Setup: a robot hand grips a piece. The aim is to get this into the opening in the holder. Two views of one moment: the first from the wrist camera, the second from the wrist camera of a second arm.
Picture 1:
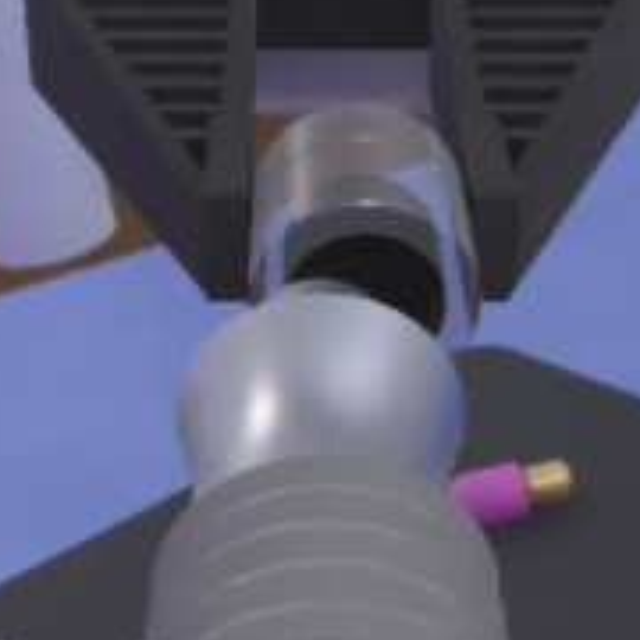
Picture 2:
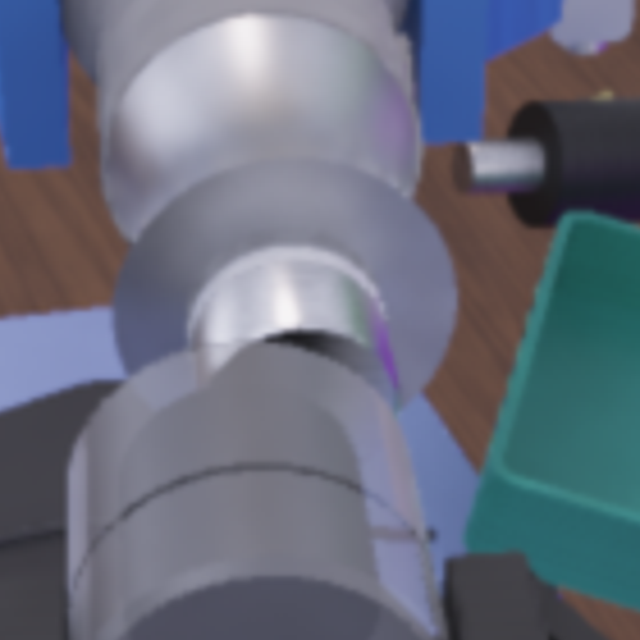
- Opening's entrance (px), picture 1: (364, 306)
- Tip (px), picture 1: (318, 341)
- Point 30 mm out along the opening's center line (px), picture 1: (377, 489)
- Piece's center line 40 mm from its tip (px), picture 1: (325, 624)
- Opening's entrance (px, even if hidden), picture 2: (238, 485)
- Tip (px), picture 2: (298, 411)
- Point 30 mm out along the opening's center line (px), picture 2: (214, 260)
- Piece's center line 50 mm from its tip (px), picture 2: (250, 90)
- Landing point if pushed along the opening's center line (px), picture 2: (308, 474)
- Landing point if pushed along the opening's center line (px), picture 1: (317, 301)

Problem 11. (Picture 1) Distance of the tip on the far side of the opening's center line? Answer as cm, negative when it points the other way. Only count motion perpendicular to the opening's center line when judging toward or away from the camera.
-0.1

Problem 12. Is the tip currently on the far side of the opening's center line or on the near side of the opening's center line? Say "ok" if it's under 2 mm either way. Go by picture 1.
ok

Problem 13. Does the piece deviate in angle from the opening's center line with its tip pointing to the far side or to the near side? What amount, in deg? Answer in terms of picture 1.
0°
